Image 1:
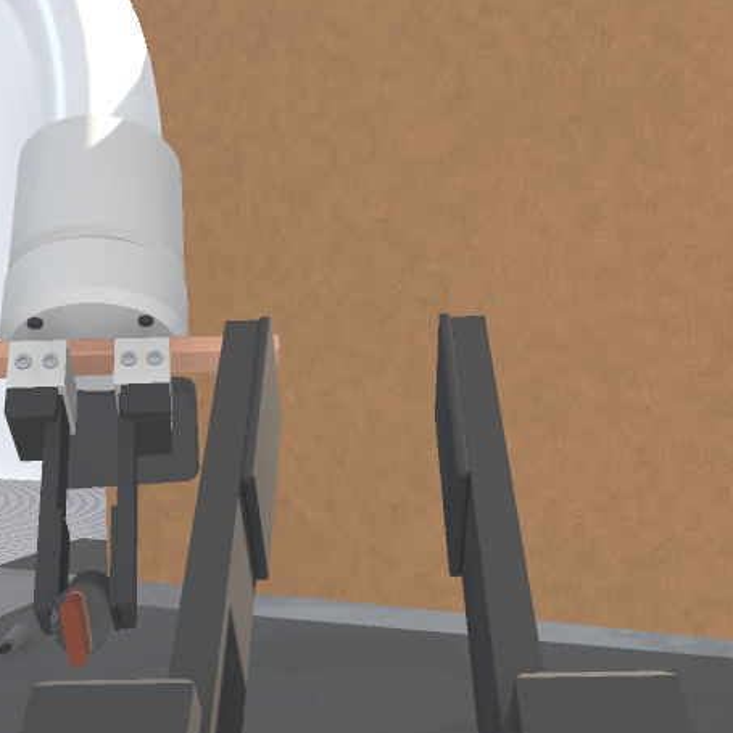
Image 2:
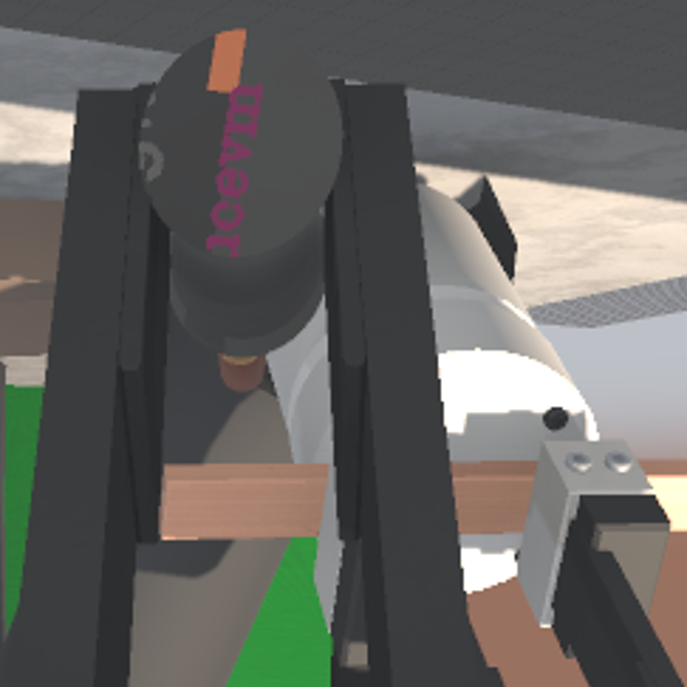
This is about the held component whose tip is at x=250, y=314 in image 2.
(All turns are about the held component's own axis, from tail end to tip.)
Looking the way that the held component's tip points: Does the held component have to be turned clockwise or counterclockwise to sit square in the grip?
counterclockwise
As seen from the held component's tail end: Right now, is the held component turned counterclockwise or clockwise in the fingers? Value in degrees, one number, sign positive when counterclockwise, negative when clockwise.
-9
